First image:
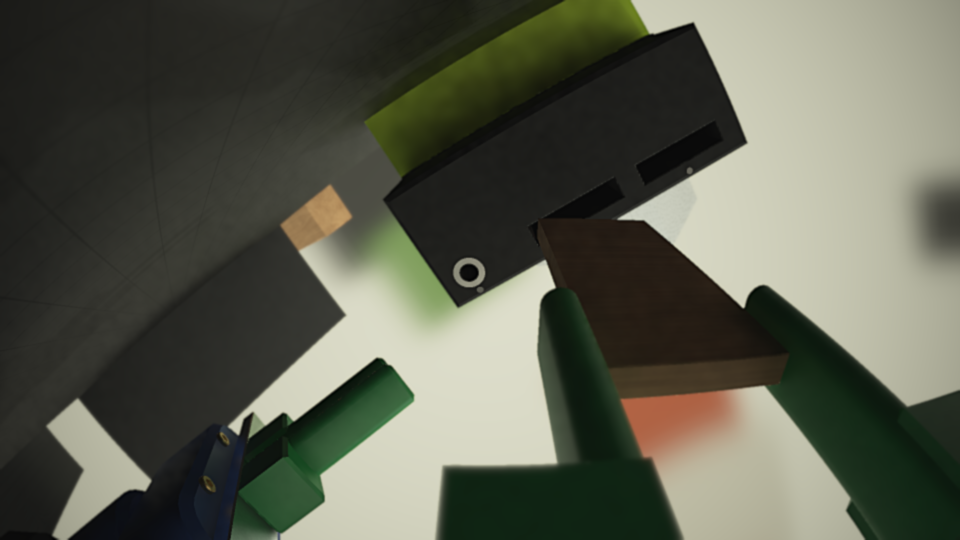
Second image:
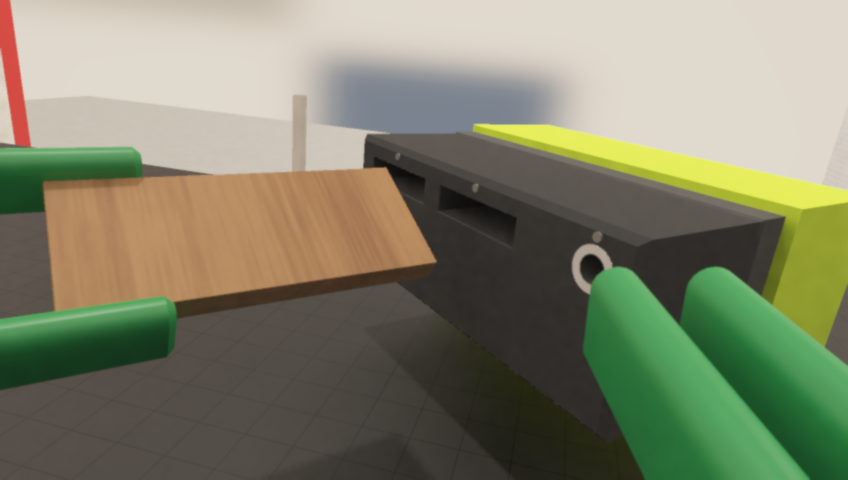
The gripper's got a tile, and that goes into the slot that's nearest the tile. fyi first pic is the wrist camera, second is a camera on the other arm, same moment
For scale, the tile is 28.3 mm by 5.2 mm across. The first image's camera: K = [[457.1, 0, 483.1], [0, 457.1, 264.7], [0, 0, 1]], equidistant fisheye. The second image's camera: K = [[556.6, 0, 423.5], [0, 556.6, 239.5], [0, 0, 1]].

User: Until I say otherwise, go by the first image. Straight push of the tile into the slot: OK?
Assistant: Not yet. Roll the tile 31° counterclockwise, as seen from its rear end. Then guide it straight in.
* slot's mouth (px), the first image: (576, 211)
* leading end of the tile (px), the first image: (591, 228)
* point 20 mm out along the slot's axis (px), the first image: (591, 231)
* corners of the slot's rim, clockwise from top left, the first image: (527, 227), (614, 177), (624, 196), (538, 245)
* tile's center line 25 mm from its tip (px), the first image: (617, 262)
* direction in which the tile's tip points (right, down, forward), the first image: [0.00, -0.36, 0.93]
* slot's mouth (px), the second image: (473, 214)
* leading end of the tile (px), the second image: (406, 219)
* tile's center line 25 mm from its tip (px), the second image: (300, 230)
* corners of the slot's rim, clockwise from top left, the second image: (440, 185), (515, 218), (511, 247), (437, 210)
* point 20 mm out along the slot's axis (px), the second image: (401, 221)
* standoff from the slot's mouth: 18.4 mm
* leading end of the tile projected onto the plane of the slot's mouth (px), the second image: (471, 213)
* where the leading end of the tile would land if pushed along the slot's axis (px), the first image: (577, 210)
